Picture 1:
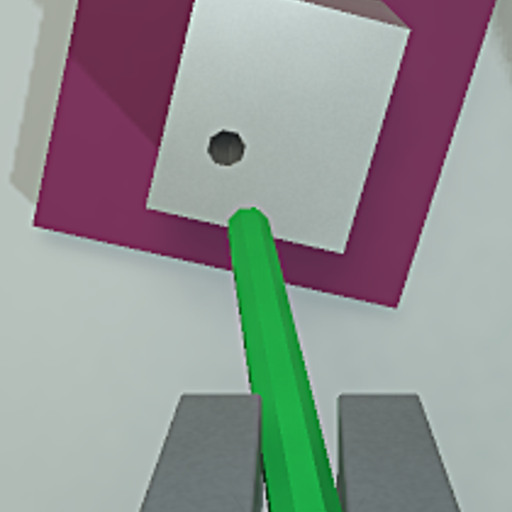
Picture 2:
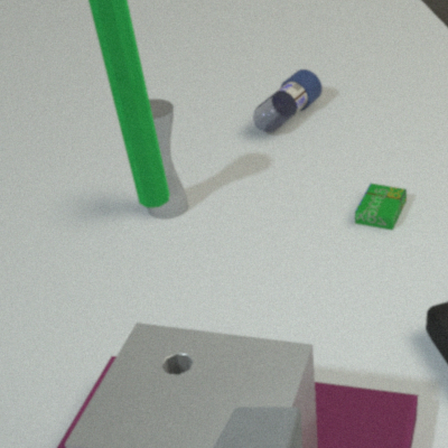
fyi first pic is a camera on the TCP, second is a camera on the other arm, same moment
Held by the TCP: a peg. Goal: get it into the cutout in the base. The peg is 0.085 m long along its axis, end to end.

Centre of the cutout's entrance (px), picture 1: (226, 148)
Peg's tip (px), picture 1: (248, 226)
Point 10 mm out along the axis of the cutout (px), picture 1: (225, 160)
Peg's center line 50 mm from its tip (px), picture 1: (275, 368)
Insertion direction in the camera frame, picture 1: [-0.06, -0.31, 0.95]
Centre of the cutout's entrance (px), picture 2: (177, 363)
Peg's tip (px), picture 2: (154, 198)
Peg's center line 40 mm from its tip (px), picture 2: (120, 51)
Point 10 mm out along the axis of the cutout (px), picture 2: (173, 338)
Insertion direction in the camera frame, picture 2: [-0.04, 0.80, 0.60]
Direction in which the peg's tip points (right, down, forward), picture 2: [-0.01, 0.75, 0.66]
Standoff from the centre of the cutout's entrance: 61.2 mm
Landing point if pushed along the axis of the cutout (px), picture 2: (185, 374)
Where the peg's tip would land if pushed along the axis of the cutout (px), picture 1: (245, 136)

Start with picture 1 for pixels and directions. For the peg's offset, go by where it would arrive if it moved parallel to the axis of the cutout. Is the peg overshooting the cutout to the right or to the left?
right

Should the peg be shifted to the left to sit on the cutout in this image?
Yes

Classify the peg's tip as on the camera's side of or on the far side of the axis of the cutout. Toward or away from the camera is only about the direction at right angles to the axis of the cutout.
Camera's side

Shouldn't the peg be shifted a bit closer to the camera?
No

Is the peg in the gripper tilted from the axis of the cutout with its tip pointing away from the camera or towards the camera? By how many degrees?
Towards, 2 degrees

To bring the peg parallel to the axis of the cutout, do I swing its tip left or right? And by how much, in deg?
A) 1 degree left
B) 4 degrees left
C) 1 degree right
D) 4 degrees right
D
